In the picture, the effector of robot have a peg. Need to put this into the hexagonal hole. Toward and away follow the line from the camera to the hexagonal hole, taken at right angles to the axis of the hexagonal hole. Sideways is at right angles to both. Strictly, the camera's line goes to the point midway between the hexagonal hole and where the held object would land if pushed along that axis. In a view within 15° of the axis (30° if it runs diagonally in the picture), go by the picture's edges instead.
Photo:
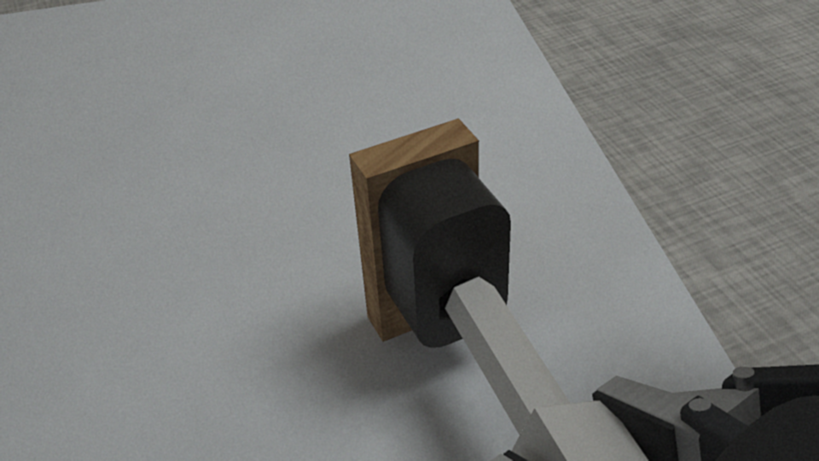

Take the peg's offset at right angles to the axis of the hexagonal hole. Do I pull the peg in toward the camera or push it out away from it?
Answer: Push it out away from the camera, 2.6 mm.
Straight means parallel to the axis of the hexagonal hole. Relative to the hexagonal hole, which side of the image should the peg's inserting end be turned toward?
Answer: Left
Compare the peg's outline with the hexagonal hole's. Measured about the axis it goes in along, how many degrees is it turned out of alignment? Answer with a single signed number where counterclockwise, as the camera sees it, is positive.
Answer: -21 degrees
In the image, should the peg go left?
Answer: Yes
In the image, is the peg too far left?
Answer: No
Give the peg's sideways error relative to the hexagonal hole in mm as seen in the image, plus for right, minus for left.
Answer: +2.0 mm
